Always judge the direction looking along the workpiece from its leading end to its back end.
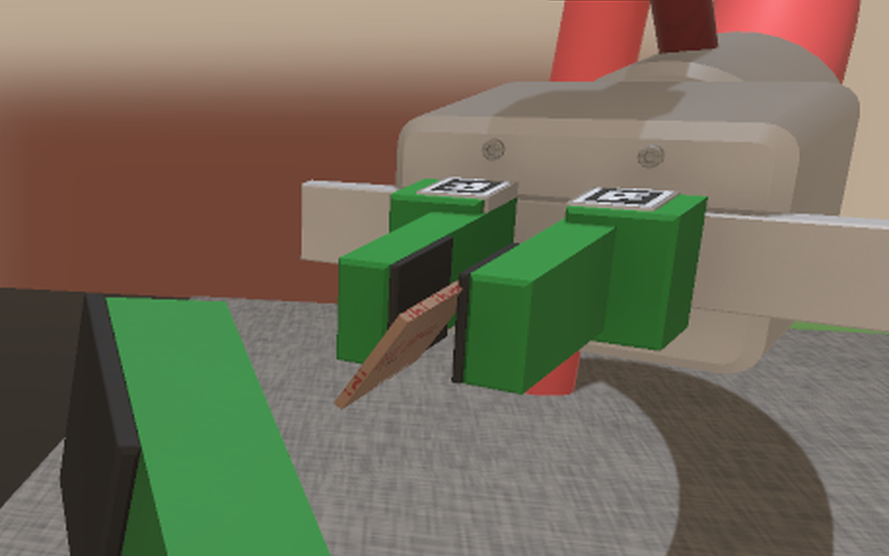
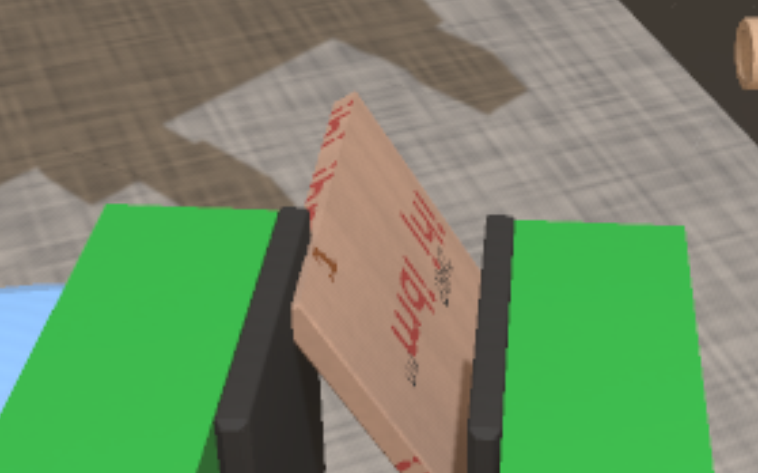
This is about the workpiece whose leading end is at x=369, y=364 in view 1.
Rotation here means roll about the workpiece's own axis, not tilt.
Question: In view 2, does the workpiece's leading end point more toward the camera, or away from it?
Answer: away

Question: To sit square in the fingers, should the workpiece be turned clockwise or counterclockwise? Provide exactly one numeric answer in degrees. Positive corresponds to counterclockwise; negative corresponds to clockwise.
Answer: 32
